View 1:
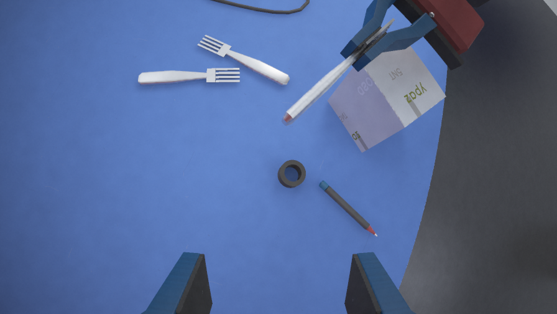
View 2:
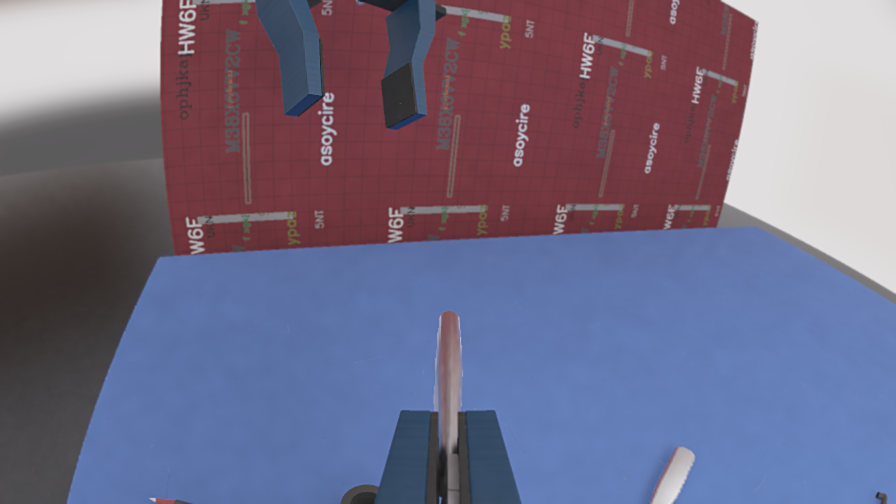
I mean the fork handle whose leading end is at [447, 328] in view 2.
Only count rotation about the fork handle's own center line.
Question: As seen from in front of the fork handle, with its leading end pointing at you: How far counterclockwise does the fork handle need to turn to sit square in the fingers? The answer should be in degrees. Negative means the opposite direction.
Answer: -6

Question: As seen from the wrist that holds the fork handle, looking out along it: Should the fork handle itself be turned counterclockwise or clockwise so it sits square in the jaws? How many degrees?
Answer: Counterclockwise, 6°
